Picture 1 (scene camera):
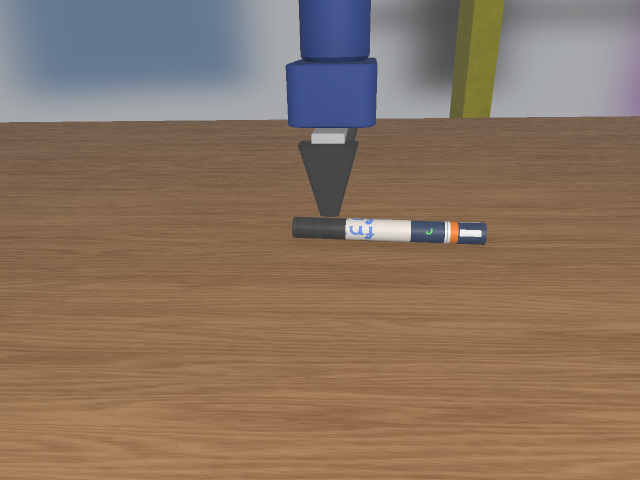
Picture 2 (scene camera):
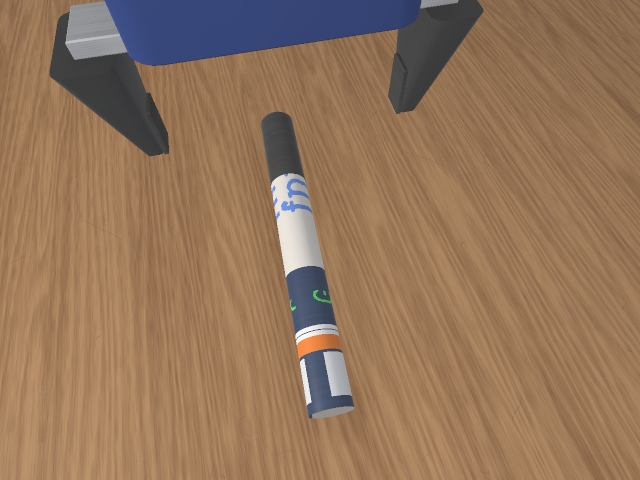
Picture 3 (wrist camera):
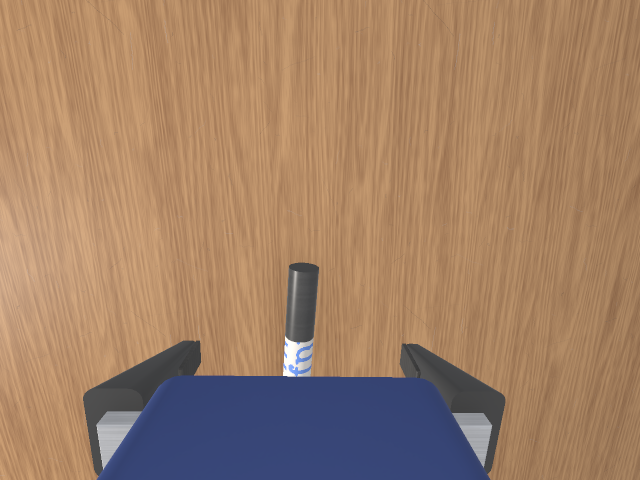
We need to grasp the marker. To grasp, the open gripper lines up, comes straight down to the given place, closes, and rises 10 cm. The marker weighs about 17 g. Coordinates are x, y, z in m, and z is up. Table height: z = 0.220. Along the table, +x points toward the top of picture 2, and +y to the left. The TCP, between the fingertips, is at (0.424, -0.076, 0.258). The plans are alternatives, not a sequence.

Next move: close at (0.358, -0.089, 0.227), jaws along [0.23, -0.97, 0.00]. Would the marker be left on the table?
No

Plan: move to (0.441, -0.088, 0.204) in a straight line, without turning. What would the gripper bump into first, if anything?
The table

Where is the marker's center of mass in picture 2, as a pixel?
(298, 239)

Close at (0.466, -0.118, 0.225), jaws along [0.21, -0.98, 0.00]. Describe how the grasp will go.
A finger hits the marker on the way in.

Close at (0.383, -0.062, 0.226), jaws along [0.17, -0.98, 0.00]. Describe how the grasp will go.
It's held firmly, and lifts cleanly.

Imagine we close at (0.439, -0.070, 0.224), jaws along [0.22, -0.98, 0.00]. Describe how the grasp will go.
It's held firmly, and lifts cleanly.
